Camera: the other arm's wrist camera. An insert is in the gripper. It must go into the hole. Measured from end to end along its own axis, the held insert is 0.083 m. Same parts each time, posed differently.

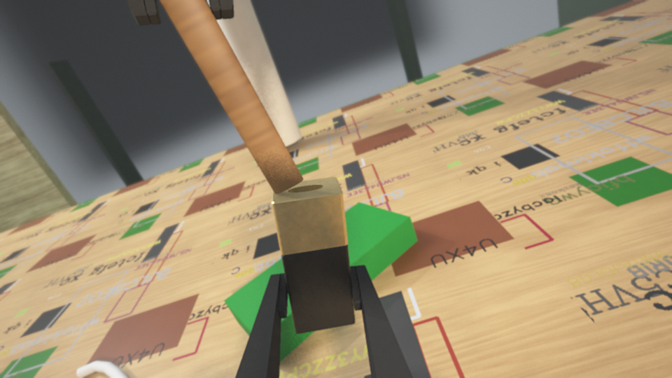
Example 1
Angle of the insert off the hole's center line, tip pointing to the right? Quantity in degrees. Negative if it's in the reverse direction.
+20
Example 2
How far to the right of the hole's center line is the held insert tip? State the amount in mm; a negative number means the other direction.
-5.0

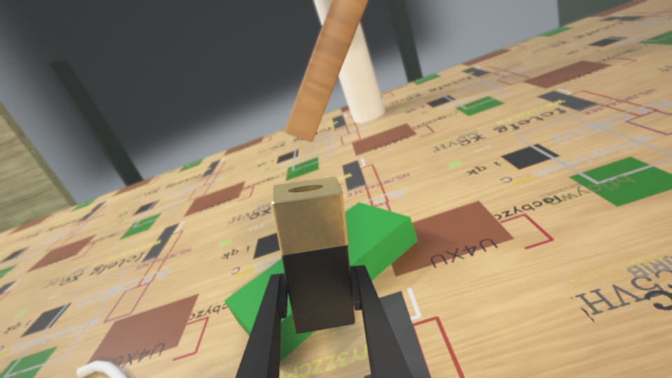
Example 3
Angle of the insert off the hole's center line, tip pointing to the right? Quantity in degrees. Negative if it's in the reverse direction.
-28
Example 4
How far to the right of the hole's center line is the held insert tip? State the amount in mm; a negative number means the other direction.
-0.1

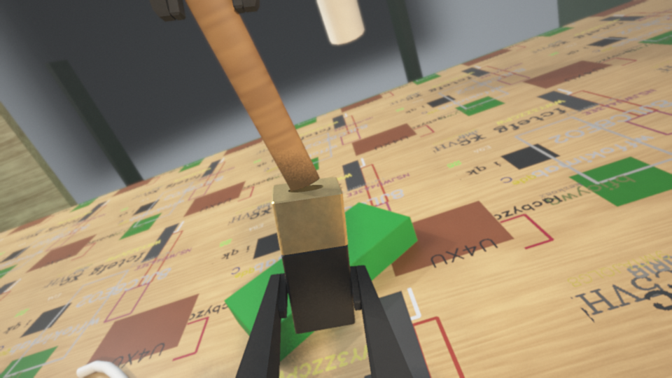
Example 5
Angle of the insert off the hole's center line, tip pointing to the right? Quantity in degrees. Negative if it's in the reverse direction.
+17

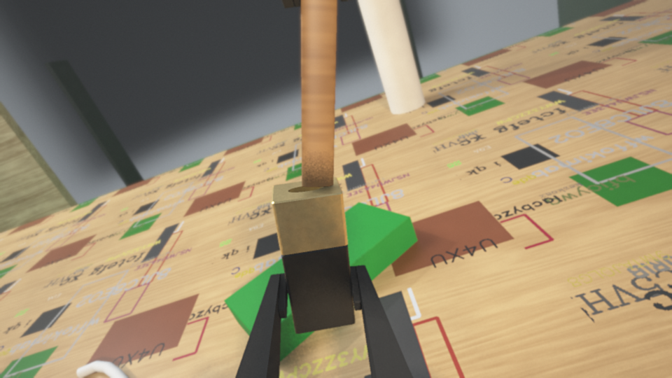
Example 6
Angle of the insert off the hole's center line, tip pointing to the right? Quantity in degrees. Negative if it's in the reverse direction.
-7
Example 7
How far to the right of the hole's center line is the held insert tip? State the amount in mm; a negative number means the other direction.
+3.7

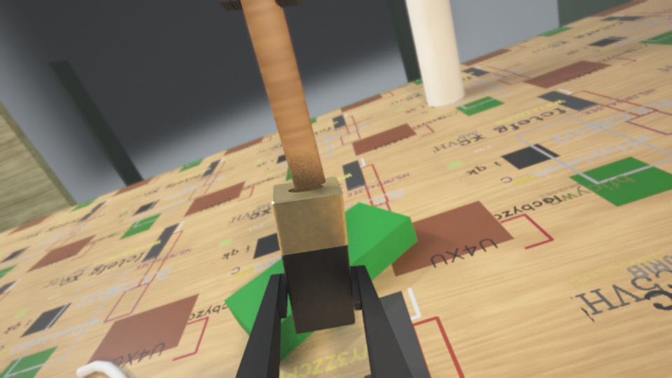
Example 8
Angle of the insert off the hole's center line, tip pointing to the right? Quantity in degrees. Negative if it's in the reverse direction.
+7
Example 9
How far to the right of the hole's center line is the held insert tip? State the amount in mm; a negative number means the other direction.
+1.5

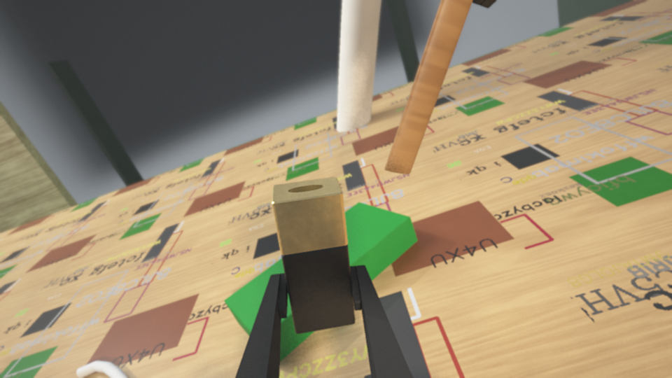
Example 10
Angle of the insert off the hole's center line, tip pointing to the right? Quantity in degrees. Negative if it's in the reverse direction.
-21
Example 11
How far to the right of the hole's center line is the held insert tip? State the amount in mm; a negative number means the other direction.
+28.8

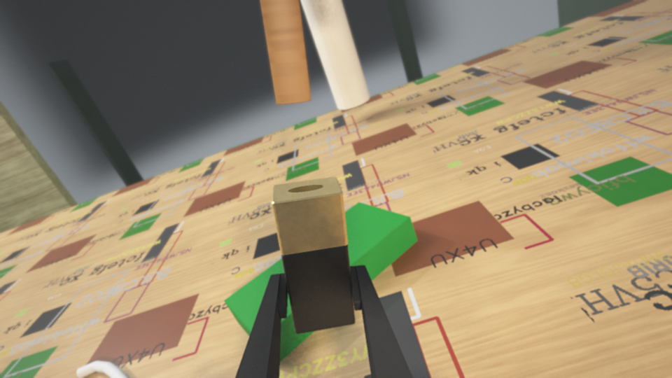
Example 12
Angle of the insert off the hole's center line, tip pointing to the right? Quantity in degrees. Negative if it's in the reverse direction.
0
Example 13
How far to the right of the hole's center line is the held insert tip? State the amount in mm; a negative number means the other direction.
0.0

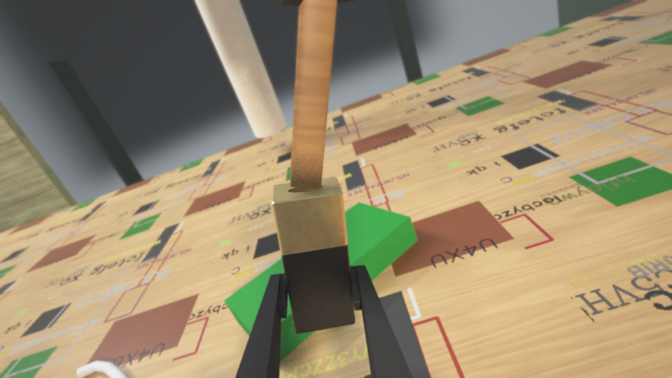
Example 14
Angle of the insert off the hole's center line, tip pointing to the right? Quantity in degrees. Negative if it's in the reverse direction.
-11
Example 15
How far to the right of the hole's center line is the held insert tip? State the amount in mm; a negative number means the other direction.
0.0
